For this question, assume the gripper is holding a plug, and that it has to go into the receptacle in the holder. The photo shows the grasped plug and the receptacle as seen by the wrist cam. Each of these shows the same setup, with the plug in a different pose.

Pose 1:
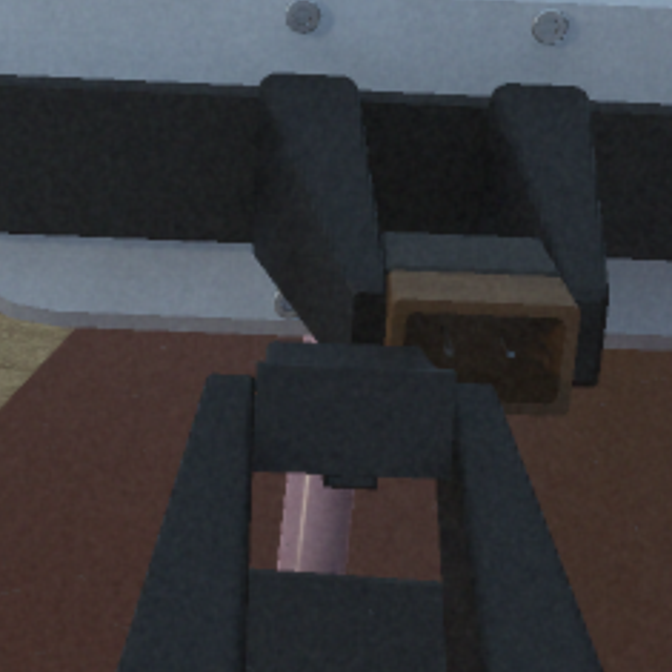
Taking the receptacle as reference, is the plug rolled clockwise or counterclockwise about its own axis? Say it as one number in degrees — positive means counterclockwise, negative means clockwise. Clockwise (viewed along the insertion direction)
0
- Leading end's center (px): [343, 387]

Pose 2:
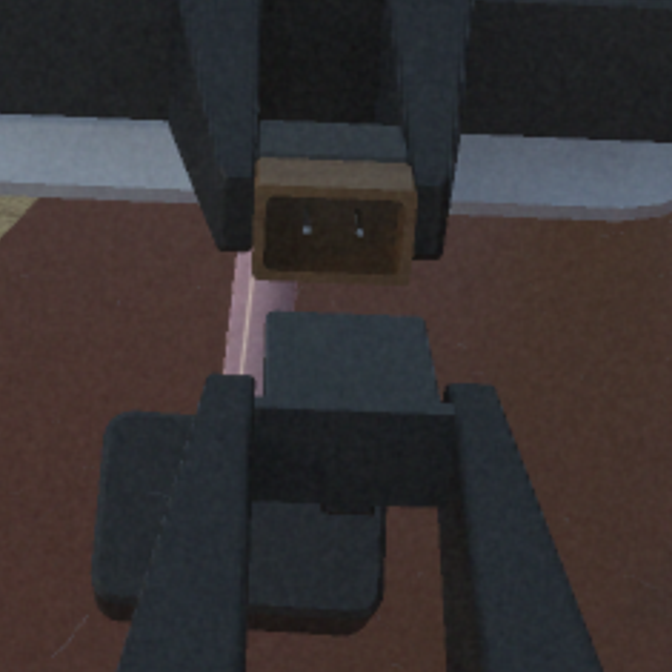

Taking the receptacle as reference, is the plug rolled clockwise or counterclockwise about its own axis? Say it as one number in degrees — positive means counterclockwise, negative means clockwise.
0

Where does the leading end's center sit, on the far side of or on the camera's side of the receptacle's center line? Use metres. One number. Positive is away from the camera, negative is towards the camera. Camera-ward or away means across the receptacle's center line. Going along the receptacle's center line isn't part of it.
0.0000
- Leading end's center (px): [343, 353]

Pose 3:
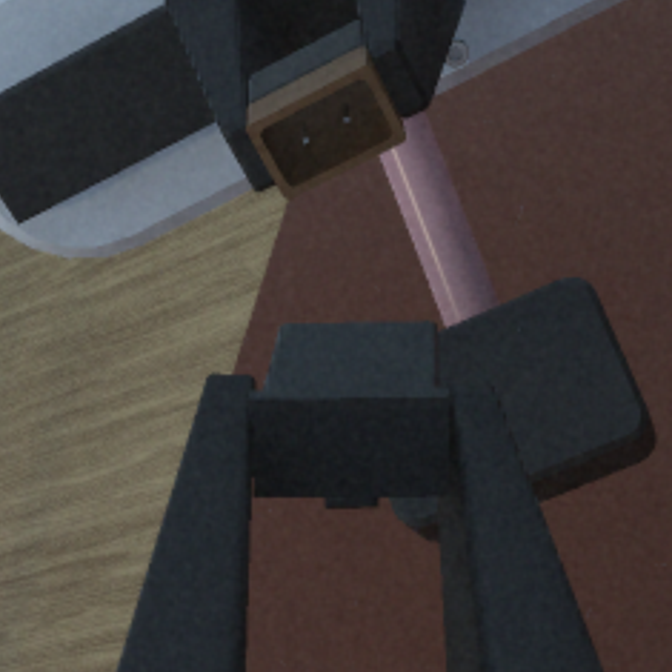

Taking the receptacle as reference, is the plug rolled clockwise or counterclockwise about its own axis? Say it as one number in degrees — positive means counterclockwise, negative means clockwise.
-25

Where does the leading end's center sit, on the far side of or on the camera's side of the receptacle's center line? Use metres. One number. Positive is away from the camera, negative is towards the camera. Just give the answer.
0.0027
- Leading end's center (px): [359, 363]
